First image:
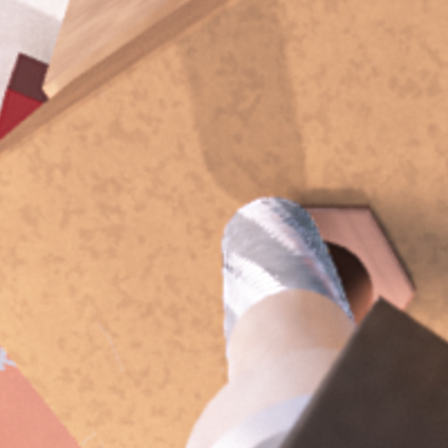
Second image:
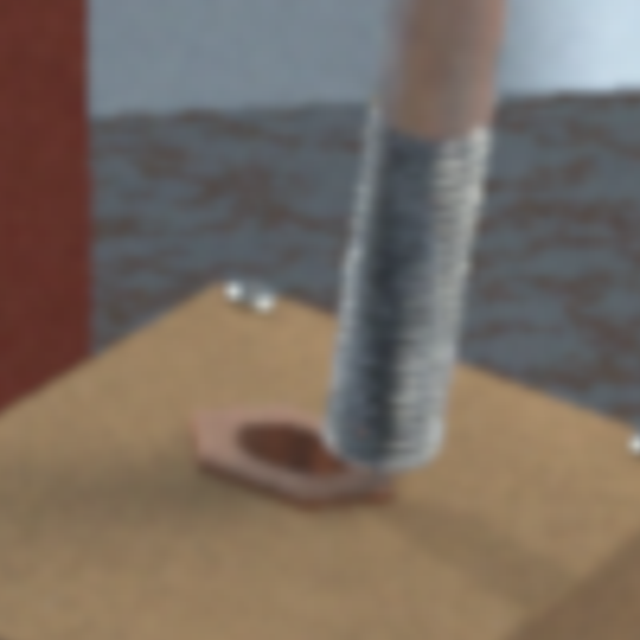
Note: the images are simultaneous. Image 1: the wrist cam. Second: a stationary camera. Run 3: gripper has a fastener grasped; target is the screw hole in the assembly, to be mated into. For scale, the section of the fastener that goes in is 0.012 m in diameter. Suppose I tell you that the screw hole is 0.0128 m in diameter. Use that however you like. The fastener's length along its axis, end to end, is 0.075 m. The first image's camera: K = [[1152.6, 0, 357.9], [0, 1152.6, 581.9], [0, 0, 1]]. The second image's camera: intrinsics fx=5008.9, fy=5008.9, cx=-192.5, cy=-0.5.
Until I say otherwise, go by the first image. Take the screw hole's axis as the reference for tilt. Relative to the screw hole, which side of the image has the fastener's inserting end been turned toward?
Left

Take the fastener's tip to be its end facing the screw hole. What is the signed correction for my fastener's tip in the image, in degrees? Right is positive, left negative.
8°

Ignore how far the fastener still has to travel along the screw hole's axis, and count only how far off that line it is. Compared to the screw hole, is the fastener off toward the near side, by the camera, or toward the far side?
Toward the near side, 4.6 mm.

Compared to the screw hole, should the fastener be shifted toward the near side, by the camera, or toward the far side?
Toward the far side, 4.6 mm.

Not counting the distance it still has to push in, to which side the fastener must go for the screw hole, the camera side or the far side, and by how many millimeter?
To the far side, 4.6 mm.

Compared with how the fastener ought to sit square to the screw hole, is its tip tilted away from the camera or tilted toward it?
Away from the camera

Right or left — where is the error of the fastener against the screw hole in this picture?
Left
